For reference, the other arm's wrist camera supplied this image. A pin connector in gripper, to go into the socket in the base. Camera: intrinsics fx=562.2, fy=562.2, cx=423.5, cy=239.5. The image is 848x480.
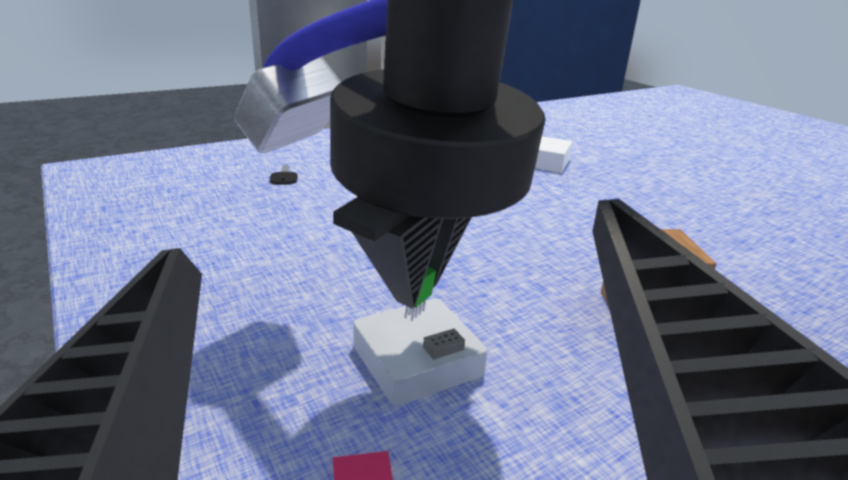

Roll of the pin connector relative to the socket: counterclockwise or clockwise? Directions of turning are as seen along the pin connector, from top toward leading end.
Counterclockwise
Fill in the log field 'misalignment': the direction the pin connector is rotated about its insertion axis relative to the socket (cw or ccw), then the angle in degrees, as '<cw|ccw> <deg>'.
ccw 31
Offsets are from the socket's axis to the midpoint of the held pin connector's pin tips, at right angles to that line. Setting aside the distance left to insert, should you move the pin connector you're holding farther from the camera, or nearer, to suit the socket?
Nearer
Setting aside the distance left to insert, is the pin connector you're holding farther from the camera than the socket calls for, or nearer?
Farther
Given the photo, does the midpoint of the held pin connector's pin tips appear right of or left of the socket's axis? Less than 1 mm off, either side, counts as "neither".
Left
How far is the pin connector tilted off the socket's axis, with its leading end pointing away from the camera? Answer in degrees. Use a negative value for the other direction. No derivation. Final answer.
-2
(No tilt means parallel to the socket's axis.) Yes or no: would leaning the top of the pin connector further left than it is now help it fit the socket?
yes
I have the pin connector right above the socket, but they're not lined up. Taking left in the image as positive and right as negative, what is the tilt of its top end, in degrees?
-5°
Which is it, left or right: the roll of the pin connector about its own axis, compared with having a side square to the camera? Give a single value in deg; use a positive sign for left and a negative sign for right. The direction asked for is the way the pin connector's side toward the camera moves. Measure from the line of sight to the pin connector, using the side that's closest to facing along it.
+27
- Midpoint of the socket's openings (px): [444, 338]
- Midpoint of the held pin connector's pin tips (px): [414, 314]
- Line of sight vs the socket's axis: 53°
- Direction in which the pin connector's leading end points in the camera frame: [-0.13, 0.89, 0.44]
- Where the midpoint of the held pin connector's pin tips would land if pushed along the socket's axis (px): [413, 330]
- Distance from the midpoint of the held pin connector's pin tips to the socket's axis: 15.8 mm
